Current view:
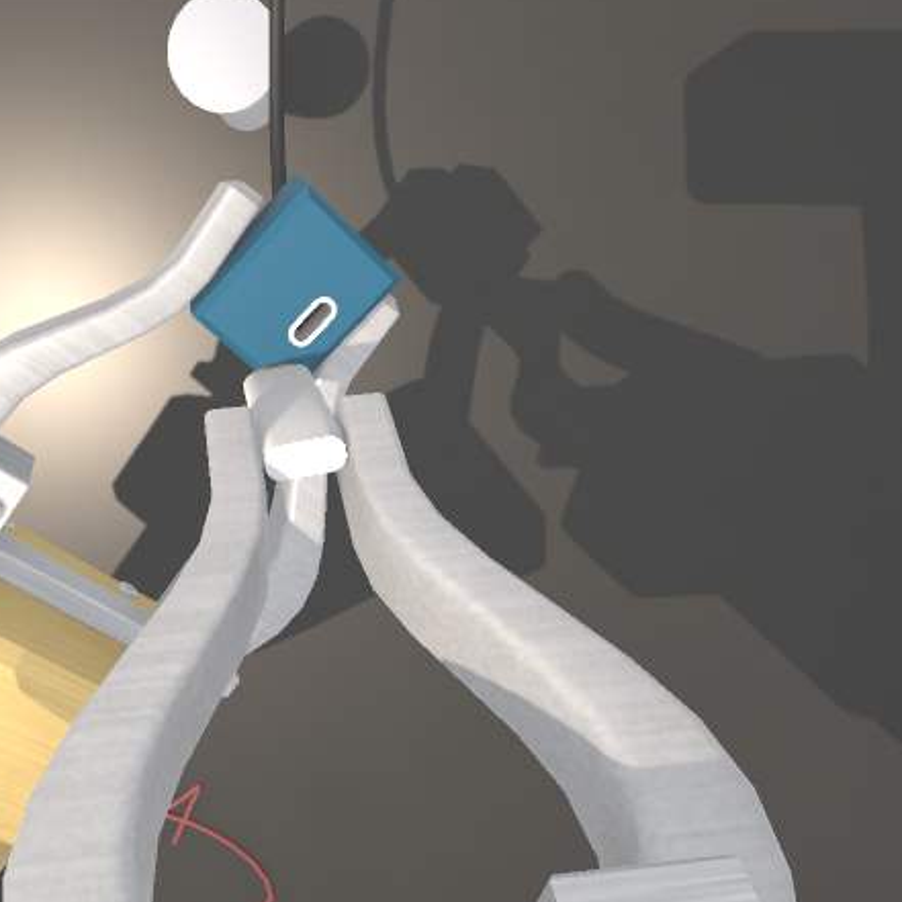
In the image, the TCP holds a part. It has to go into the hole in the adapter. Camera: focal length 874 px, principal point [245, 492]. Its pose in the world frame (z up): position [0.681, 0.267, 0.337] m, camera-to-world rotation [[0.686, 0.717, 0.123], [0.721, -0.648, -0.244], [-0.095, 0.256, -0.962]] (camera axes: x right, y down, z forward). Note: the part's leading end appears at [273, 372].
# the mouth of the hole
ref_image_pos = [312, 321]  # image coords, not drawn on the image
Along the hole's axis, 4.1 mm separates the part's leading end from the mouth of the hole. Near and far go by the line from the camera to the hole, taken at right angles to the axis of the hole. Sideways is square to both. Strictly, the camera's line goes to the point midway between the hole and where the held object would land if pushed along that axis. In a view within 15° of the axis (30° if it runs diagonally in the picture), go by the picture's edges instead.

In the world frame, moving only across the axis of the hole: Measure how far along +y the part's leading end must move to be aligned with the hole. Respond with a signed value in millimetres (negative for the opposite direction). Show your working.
Move right ≈ 10.4 mm, along [0.30, 0.95, -0.08]
Move to the far side ≈ -4.3 mm, along [0.92, -0.31, -0.24]
y: 10.4 × 0.95 + -4.3 × -0.31 = 11.2 mm
Answer: 11.2
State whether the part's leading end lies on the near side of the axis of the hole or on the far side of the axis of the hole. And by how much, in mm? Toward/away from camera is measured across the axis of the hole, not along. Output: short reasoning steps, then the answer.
Tip at [273, 372], hole at [312, 321]
Gap along the axis ≈ 4.1 mm
Pushed straight in, it lands at [271, 366]
Its miss has a component of 21.8 px to the far side
Scale that way ≈ 5.12 px/mm
Offset = 21.8 / 5.12 = 4.3 mm
Answer: far side, 4.3 mm
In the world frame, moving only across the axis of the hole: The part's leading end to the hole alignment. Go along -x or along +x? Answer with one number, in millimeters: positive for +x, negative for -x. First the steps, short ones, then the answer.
Move right ≈ 10.4 mm, along [0.30, 0.95, -0.08]
Move to the far side ≈ -4.3 mm, along [0.92, -0.31, -0.24]
x: 10.4 × 0.3 + -4.3 × 0.92 = -0.8 mm
Answer: -0.8
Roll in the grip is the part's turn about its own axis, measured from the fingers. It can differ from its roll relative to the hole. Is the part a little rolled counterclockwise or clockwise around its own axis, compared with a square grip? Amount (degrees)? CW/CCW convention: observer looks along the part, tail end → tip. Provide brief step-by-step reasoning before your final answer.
Across its tip, its midline runs from [252, 376] to [295, 368]
Square in the fingers, that would run from [251, 374] to [295, 370]
So it's rolled about 5° counterclockwise
Answer: counterclockwise, 5°
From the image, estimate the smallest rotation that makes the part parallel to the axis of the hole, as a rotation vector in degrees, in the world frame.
[1, 3, 0]
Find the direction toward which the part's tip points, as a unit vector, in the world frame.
[-0.20, -0.02, -0.98]
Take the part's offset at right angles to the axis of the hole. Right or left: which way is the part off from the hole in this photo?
It's off to the left.
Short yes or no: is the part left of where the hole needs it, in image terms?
Yes
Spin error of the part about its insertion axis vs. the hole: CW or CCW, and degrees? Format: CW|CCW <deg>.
CW 37
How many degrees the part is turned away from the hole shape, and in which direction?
37° clockwise
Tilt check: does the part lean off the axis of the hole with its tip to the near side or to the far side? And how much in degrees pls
far side, 3°
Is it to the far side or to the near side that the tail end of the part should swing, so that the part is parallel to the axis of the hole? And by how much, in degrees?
far side, 3°
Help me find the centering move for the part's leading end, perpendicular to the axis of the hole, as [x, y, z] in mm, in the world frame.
[-0.8, 11.2, 0.2]
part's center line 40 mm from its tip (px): [299, 443]
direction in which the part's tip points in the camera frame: [-0.06, -0.38, 0.92]
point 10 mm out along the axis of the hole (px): [321, 336]
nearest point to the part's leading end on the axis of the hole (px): [315, 327]
